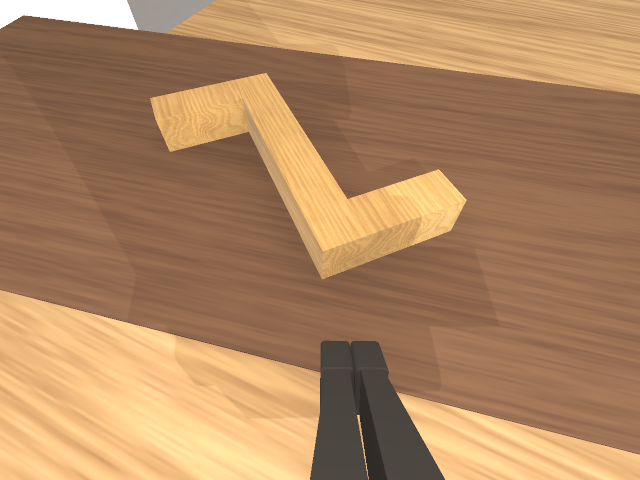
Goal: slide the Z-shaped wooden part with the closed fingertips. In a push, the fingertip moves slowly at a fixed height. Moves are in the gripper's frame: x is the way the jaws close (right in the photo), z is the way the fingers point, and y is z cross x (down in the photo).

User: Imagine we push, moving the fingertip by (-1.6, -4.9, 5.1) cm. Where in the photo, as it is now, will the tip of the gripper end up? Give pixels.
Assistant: (307, 199)

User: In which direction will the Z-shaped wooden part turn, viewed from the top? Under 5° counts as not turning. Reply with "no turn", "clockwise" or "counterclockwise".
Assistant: no turn
